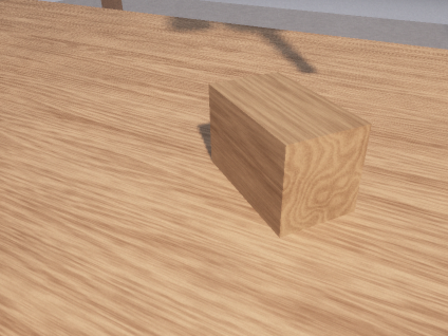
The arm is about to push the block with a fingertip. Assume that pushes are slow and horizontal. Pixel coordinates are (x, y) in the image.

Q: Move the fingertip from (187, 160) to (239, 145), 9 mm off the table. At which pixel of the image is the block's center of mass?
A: (278, 145)

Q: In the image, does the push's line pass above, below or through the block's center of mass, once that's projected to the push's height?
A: Above it

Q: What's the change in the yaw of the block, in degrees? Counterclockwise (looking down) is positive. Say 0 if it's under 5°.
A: -25
